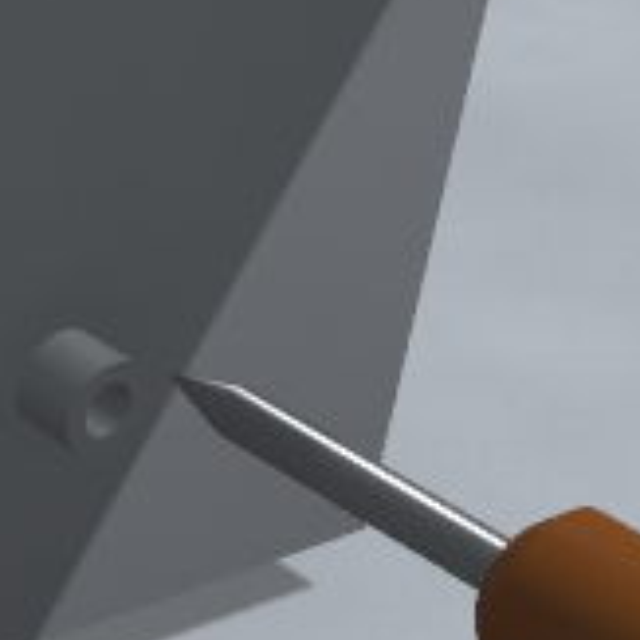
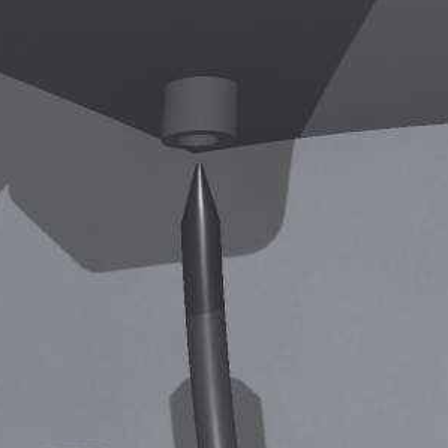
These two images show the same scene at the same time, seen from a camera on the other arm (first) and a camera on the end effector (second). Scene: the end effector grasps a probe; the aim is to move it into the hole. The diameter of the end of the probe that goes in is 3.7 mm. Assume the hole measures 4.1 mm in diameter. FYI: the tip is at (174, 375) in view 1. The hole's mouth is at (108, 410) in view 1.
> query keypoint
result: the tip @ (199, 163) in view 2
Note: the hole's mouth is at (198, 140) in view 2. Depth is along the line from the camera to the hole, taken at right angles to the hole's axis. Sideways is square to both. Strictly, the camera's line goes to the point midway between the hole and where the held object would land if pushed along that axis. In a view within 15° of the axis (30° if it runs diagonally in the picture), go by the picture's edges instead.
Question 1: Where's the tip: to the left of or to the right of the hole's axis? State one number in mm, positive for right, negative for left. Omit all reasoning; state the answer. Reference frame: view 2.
0
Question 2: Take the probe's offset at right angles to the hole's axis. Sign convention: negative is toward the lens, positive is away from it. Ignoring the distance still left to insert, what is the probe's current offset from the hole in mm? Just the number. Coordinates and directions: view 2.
-4
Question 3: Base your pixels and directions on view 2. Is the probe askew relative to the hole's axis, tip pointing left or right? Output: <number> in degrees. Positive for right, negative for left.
-2.6
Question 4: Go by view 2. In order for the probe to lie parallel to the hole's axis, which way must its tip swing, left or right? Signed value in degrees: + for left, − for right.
-2.6
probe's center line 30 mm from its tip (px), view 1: (535, 589)
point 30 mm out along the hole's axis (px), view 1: (441, 624)
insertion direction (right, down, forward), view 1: [-0.57, -0.47, 0.67]
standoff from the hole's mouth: 3 mm
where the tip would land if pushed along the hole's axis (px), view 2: (200, 128)
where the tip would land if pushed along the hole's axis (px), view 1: (140, 354)
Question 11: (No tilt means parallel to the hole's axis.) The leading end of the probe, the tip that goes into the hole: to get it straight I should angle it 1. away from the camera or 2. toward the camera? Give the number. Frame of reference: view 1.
1
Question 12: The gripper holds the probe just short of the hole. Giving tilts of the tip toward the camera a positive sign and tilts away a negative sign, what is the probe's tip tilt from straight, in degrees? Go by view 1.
+2.5°
